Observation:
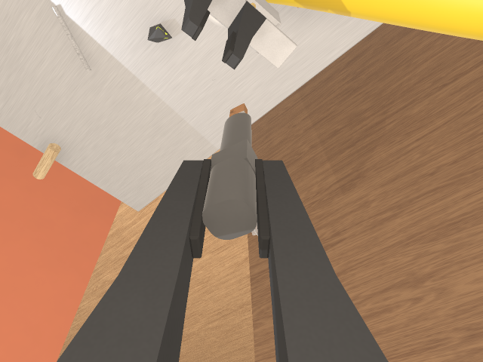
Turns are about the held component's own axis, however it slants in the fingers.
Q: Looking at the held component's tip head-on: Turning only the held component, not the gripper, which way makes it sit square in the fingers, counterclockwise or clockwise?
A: Counterclockwise
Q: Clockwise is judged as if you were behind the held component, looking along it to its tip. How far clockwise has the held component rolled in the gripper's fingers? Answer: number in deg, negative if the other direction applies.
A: -27
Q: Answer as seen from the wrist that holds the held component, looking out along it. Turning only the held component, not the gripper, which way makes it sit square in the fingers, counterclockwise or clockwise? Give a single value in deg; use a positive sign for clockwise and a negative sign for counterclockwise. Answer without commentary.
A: 27
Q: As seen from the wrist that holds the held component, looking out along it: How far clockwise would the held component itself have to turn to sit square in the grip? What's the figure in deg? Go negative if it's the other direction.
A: 27
